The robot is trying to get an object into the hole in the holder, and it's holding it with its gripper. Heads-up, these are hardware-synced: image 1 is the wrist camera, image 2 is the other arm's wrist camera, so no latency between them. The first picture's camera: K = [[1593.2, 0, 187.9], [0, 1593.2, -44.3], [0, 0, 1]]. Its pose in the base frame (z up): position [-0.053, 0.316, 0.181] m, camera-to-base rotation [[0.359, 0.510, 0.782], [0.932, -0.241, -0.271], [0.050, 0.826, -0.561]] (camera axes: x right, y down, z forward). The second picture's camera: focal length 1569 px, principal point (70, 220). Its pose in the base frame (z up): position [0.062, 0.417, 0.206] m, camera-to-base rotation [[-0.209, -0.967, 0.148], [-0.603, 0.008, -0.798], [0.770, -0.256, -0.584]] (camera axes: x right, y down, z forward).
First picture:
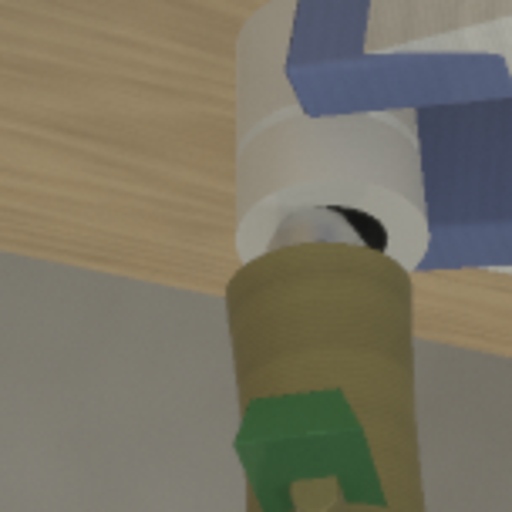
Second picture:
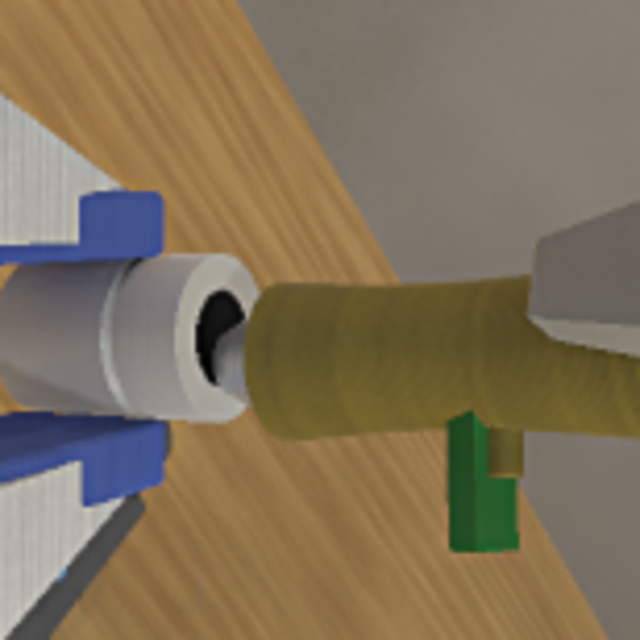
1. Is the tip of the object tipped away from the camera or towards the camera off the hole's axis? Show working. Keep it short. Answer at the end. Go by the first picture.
If it were straight, the object would be seen about 53° from end-on
It's seen about 56° from end-on
Its back end leans 56 - 53 = 3° away from the camera, so its tip points towards the camera
Answer: Towards
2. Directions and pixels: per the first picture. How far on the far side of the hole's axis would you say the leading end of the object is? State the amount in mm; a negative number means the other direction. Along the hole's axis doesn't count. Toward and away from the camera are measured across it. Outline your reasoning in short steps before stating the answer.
The first picture: tip at (313, 228), hole at (332, 240)
The second picture: tip at (230, 363), hole at (222, 338)
Let g be the gap along the axis, d the offset away from the first picture's camera, and s the offset to the right in the first picture
s ≈ -1.6 mm
In the first picture it looks -1.1 mm out along the axis: 0.8 g + 0.6 d = -1.1
In the second picture it looks 2.5 mm across the axis (down is positive): -0.98 d - 0.2 s = 2.5
Solving: g = 0.3 mm, d = -2.2 mm
Answer: -2.2
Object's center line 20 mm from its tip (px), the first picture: (330, 449)
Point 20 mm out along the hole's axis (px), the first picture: (343, 452)
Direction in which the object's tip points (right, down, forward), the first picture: [-0.01, -0.72, 0.69]
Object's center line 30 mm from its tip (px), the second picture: (521, 353)
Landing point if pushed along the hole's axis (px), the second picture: (227, 363)
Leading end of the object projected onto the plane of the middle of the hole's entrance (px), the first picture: (312, 225)
